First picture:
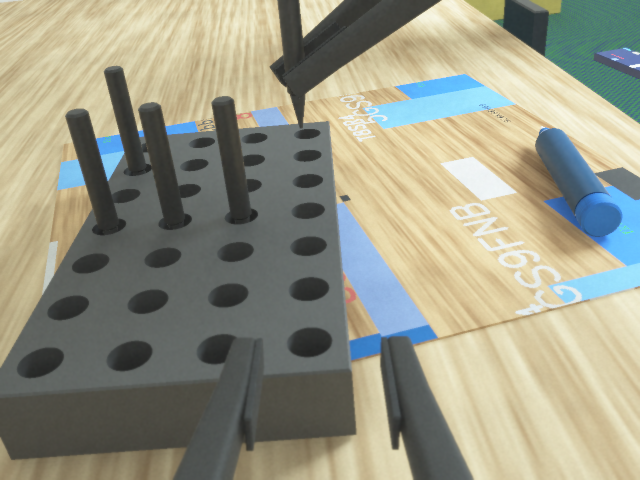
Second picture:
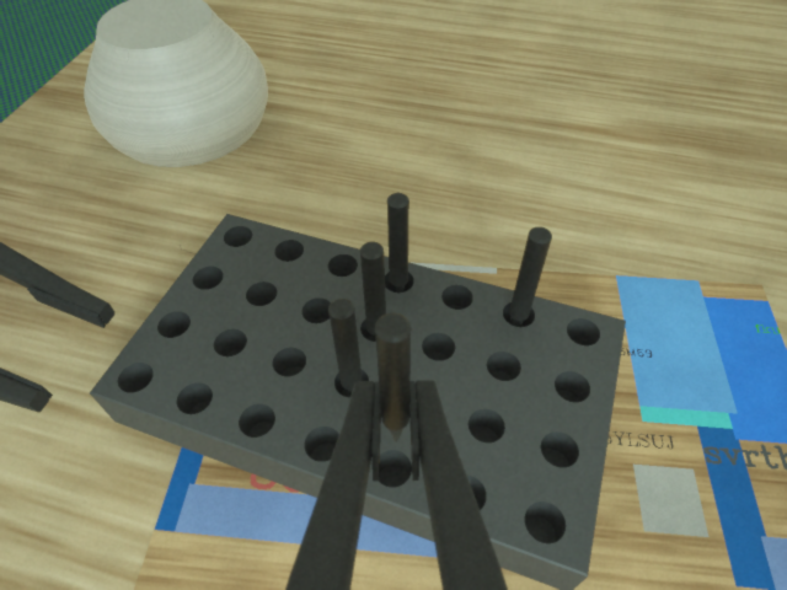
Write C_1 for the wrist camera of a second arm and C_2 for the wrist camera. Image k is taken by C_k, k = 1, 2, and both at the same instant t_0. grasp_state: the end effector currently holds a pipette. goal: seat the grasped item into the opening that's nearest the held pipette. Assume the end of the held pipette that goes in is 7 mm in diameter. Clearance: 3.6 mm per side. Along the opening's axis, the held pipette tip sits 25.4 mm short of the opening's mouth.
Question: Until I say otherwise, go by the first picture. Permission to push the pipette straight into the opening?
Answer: Yes. It's lined up and straight, so push it straight in.
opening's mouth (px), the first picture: (307, 180)
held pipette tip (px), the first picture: (301, 128)
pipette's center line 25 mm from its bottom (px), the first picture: (295, 72)
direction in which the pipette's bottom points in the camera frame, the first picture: [0.08, 0.85, 0.52]
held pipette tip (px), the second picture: (396, 439)
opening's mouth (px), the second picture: (392, 468)
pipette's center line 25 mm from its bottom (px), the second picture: (395, 405)
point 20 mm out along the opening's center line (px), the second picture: (391, 446)
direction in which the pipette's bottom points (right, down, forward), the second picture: [0.02, 0.61, 0.79]
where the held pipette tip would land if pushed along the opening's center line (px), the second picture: (396, 468)
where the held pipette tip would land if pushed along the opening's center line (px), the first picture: (306, 179)
